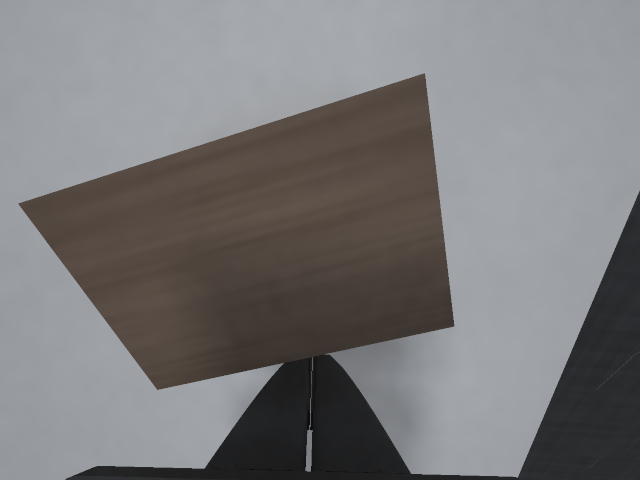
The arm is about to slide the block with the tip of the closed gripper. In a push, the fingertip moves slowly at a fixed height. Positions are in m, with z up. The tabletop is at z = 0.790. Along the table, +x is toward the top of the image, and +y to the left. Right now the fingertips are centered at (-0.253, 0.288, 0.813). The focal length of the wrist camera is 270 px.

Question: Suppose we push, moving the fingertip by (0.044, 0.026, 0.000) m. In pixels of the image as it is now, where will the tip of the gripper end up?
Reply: (236, 268)

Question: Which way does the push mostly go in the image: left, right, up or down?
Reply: up

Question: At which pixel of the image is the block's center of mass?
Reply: (277, 224)

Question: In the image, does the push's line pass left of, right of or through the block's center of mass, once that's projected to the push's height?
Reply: Left of it

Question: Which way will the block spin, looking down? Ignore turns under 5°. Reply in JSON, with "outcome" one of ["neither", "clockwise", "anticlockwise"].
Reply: {"outcome": "clockwise"}

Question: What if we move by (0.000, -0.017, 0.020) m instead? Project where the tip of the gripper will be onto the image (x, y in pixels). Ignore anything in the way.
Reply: (359, 408)
